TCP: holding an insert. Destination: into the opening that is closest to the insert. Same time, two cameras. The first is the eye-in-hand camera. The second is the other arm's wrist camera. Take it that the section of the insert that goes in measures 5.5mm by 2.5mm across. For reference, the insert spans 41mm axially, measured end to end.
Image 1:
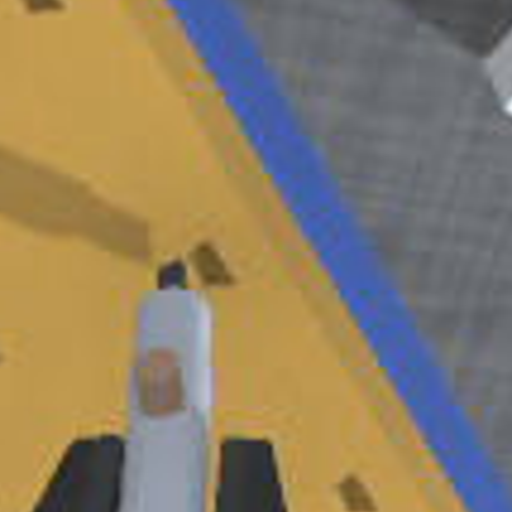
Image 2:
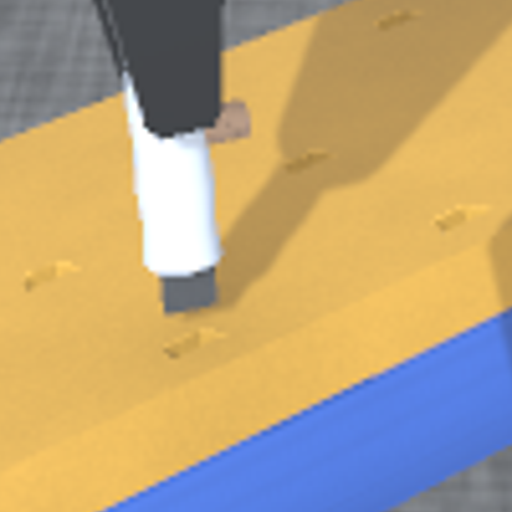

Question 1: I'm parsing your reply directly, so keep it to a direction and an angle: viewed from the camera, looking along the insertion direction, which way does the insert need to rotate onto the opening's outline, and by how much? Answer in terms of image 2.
counterclockwise 21°
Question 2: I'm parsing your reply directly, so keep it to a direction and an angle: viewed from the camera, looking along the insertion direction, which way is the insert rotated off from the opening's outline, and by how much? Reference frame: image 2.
clockwise 21°
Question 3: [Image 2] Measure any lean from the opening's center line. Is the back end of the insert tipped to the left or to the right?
right
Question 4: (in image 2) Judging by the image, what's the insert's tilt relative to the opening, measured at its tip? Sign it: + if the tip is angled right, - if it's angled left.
-3°
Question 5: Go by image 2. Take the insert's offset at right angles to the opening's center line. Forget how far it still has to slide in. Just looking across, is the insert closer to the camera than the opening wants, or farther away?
farther away
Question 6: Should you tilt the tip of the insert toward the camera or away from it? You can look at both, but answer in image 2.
toward
